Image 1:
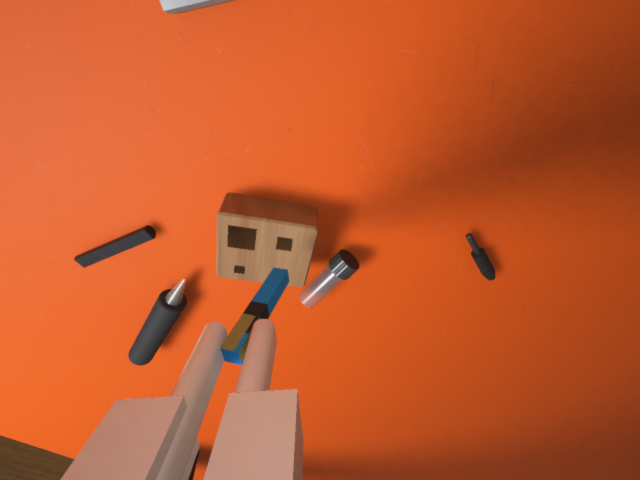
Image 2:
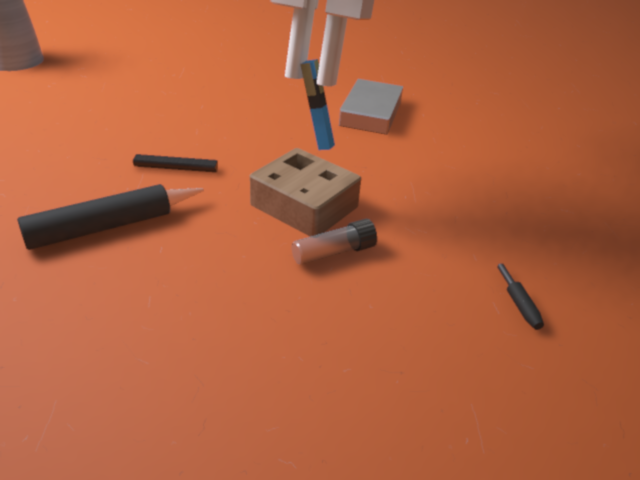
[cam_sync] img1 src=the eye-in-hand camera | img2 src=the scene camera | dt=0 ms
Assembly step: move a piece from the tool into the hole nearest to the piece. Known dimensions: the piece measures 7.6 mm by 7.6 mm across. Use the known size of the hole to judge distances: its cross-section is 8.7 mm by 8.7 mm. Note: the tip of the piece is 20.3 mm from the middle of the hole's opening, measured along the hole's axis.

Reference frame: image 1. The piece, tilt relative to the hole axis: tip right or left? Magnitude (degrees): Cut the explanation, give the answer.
Right, 19°

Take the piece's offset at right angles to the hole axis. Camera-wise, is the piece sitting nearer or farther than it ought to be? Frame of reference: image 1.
farther

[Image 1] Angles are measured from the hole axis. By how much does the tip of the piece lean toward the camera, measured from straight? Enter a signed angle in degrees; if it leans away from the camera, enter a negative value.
-2°

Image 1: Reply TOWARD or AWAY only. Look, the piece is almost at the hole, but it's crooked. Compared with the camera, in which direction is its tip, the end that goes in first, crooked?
AWAY
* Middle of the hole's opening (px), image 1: (284,244)
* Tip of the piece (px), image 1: (281,274)
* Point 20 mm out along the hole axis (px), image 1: (282,269)
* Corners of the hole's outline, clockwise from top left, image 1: (277,236), (294,239), (291,251), (275,249)
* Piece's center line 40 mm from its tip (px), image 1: (243,336)
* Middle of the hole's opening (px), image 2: (328,175)
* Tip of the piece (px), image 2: (326,147)
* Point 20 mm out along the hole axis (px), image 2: (330,146)
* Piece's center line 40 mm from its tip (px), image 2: (312,79)
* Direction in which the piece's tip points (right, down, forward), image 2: [0.20, 0.88, 0.44]
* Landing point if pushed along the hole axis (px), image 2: (324,177)
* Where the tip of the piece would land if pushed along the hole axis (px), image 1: (283,248)

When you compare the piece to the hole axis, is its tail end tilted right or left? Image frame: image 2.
Left
